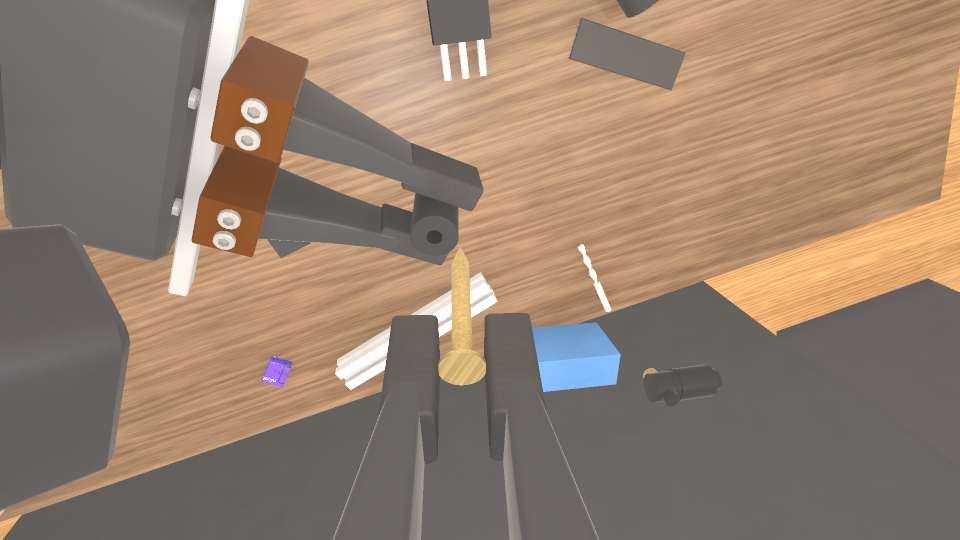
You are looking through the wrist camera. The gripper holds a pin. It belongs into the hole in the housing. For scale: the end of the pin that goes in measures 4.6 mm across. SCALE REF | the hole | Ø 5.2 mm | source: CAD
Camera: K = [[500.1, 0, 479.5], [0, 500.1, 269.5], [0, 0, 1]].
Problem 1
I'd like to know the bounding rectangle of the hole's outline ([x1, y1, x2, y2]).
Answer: [426, 230, 442, 243]
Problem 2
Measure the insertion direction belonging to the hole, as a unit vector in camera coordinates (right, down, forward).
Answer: [-0.04, -0.62, 0.79]
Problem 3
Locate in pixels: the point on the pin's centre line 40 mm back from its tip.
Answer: (462, 361)
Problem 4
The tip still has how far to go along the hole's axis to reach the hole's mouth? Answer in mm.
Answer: 21.3 mm
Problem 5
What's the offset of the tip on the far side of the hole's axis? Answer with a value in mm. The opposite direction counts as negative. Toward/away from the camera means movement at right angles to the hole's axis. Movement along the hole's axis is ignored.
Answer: -10.9
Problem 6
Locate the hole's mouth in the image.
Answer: (434, 237)
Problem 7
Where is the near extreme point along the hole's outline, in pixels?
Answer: (434, 230)
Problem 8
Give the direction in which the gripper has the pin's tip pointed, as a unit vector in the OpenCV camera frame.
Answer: [-0.04, -0.62, 0.79]
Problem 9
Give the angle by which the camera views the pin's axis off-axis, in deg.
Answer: 36 degrees
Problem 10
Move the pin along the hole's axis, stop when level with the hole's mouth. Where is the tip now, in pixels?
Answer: (459, 208)
